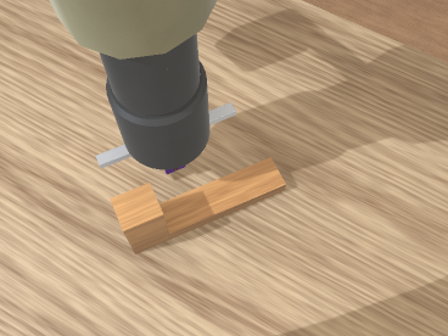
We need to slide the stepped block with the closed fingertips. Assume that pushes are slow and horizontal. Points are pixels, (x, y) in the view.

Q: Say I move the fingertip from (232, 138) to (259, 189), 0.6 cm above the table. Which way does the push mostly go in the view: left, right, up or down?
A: down

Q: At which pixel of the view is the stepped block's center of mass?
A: (177, 209)

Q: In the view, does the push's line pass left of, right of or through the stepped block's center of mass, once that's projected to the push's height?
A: Right of it

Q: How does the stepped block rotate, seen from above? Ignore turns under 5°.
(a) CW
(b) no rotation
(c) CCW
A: a
